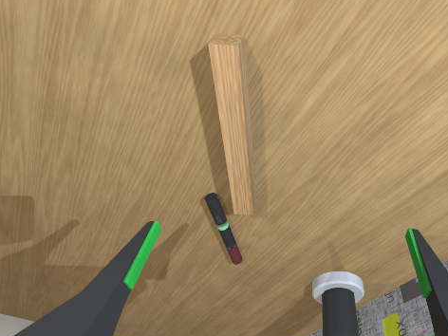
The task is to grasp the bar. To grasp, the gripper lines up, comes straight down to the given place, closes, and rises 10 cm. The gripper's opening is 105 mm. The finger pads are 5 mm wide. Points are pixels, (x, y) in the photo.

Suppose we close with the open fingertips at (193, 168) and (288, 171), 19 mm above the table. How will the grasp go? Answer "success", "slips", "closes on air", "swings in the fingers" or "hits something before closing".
success
